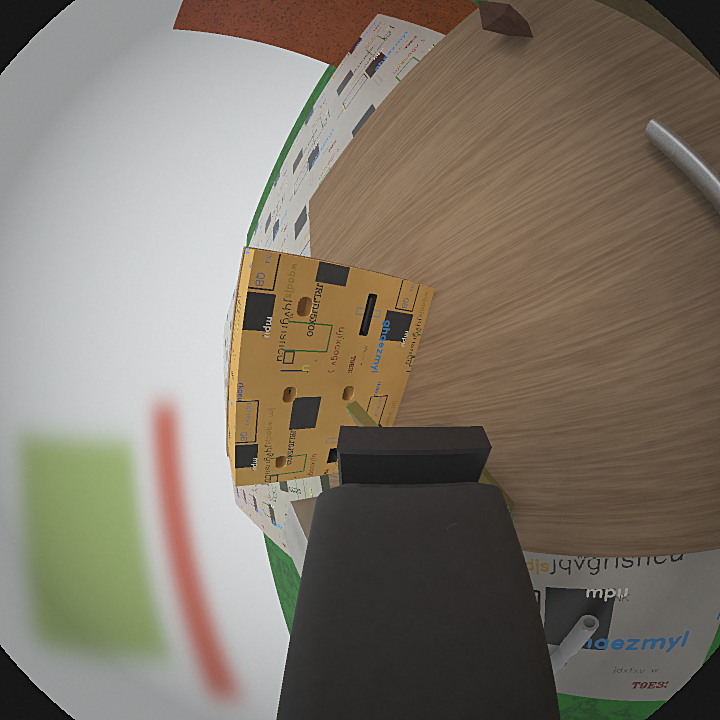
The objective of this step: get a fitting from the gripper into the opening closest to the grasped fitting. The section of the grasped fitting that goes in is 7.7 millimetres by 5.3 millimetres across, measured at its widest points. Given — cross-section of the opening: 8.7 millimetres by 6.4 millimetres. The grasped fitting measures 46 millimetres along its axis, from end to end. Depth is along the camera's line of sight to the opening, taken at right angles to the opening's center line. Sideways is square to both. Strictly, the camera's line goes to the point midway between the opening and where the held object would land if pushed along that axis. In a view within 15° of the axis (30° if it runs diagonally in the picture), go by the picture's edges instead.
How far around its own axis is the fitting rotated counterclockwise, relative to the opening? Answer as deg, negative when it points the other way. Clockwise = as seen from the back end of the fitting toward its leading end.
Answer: +37
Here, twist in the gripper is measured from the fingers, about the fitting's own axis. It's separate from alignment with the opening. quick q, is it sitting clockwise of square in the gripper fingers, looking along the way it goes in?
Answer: no
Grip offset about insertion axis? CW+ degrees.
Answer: -22°
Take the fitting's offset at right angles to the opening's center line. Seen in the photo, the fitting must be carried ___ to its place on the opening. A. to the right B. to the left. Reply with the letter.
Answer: A
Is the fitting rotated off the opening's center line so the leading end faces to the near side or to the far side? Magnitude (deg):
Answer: far side, 2°
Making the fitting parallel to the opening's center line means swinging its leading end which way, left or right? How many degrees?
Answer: 0°
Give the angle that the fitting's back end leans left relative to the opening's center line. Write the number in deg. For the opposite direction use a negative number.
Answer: 0
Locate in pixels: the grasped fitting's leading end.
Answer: [349, 406]
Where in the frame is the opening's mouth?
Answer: [348, 393]
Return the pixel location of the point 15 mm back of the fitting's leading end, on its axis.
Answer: [363, 422]
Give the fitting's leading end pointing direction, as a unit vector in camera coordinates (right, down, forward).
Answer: [-0.48, -0.37, 0.80]
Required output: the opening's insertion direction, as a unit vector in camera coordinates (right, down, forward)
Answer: [-0.49, -0.39, 0.78]
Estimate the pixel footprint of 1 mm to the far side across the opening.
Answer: 1.4
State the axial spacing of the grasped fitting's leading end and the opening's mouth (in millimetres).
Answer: 10.1 mm
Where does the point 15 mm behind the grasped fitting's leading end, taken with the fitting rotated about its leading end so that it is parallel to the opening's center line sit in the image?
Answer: [364, 422]
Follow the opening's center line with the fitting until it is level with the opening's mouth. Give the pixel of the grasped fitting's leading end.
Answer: [340, 396]
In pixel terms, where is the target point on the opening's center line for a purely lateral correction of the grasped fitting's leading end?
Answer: [357, 402]
